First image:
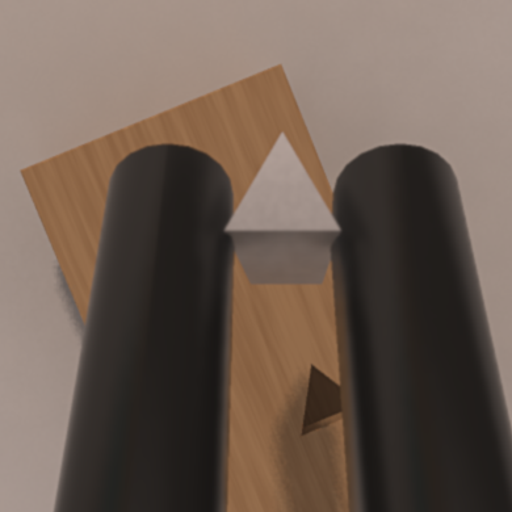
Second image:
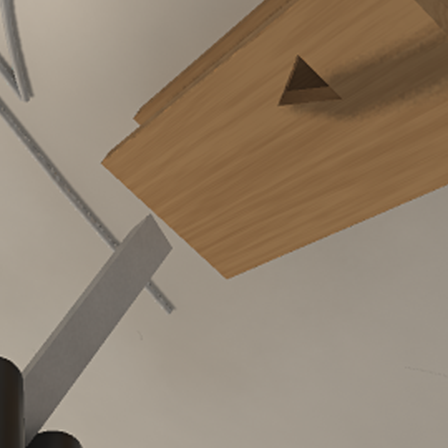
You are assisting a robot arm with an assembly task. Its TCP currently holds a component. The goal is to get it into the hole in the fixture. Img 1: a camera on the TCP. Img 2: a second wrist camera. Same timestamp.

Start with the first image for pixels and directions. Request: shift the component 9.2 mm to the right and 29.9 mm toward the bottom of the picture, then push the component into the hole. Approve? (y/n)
No. Tilt the component's tail end 2° to the right and 10° toward the bottom of the picture, pivoting on its tip. Roll it 22° anticlockwise, as seen from its tail end. Then make that move, and slide it straight in.
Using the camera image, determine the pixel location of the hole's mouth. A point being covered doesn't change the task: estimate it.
[327, 403]
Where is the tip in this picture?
[286, 264]
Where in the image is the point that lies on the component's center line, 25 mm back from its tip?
[285, 247]
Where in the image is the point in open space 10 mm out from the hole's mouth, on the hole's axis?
[331, 414]
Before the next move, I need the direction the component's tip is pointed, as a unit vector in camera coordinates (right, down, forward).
[0.03, 0.11, 0.99]
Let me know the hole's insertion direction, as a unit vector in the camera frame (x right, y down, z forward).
[-0.01, -0.06, 1.00]
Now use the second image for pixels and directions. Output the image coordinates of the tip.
[151, 230]
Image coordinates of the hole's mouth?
[305, 87]
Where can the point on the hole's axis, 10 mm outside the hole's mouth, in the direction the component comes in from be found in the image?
[291, 113]
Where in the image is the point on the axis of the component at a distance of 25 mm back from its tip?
[93, 307]
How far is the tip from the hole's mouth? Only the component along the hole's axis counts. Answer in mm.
34.4 mm
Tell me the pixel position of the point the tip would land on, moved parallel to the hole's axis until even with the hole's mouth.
[204, 143]
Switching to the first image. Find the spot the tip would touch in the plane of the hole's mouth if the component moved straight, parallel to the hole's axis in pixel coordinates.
[280, 250]
